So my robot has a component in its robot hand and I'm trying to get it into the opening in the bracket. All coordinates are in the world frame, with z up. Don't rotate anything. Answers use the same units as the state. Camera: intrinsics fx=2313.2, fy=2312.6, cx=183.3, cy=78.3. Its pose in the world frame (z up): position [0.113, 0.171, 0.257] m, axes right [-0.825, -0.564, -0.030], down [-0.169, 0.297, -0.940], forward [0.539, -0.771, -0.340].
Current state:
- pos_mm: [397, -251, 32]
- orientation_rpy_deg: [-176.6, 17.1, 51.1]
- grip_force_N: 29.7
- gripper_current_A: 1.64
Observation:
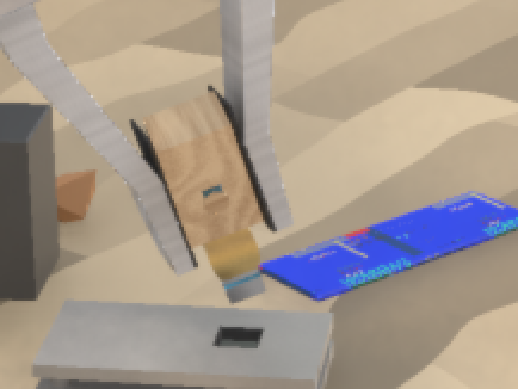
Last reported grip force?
29.7 N
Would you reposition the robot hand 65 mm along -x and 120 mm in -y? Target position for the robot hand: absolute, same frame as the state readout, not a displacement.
[332, -371, 32]
